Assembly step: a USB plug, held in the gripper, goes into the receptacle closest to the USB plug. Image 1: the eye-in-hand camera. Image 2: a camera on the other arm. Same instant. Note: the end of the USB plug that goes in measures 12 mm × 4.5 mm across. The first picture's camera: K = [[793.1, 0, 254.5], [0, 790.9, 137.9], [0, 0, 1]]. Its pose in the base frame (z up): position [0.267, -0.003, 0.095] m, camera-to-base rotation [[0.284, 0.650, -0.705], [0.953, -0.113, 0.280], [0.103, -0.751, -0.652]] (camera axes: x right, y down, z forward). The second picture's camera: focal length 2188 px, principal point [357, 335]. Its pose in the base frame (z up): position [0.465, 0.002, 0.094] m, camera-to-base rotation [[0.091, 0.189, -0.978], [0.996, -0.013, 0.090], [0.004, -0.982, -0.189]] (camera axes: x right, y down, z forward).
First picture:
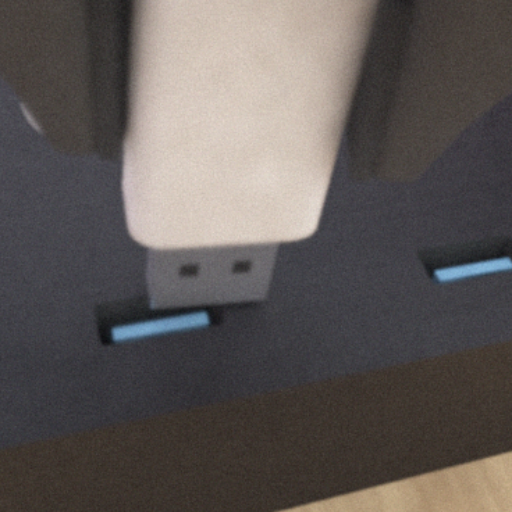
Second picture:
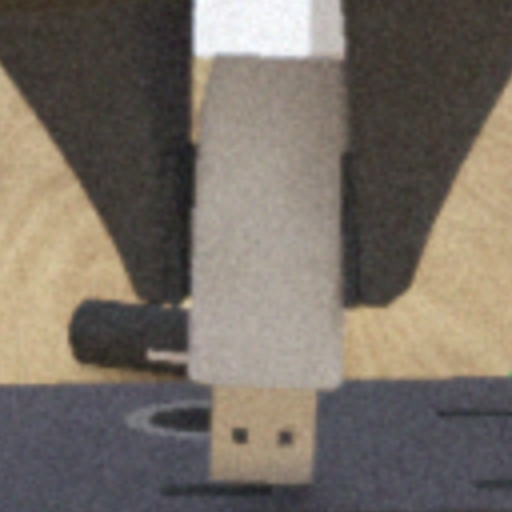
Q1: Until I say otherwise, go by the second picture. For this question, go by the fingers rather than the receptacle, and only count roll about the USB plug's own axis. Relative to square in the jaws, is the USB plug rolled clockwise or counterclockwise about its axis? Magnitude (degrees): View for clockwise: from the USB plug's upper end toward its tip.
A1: 14.6° counterclockwise

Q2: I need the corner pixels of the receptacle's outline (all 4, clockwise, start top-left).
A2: [161, 485], [270, 483], [272, 494], [161, 497]

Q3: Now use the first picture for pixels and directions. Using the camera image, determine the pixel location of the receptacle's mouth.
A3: [159, 314]

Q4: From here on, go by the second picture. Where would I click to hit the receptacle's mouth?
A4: [216, 490]

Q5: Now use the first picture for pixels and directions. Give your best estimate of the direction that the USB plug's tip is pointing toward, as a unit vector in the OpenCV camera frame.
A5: [-0.15, 0.77, 0.62]

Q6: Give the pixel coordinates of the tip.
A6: [205, 288]

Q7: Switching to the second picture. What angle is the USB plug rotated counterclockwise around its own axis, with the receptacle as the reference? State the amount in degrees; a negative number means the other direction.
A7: -4.3

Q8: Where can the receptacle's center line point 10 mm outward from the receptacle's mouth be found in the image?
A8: [216, 405]

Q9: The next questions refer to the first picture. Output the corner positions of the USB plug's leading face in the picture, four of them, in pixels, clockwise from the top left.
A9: [145, 276], [256, 268], [265, 300], [150, 310]

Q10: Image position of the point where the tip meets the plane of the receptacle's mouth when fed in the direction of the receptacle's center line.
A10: [205, 292]

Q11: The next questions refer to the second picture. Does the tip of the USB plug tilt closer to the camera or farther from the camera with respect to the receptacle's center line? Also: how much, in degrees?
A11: 1.1° closer

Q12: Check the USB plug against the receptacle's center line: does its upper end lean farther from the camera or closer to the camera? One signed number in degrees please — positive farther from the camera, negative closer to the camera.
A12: 1.1

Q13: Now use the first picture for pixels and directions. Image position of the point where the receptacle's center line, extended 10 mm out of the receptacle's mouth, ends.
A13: [162, 249]

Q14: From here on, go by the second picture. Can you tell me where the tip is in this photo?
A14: [260, 480]

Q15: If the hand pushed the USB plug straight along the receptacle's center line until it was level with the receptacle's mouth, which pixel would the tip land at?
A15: [260, 485]

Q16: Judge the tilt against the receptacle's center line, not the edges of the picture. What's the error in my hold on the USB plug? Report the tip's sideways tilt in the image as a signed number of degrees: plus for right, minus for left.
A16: -2.9°

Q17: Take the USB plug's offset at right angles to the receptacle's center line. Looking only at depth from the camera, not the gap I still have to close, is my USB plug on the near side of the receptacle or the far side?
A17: It's on the far side.

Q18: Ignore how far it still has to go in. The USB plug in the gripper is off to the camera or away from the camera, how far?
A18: Away from the camera, 2 mm.

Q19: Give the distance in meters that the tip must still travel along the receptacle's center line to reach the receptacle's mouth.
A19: 0.001 m

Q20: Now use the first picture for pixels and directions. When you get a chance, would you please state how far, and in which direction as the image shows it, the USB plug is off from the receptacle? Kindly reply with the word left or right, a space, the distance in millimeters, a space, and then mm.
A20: right 5 mm

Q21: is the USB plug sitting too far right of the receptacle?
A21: yes

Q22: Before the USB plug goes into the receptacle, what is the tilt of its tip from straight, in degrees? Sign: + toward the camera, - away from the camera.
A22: +1.8°

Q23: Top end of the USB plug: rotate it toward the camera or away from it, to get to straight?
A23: Toward
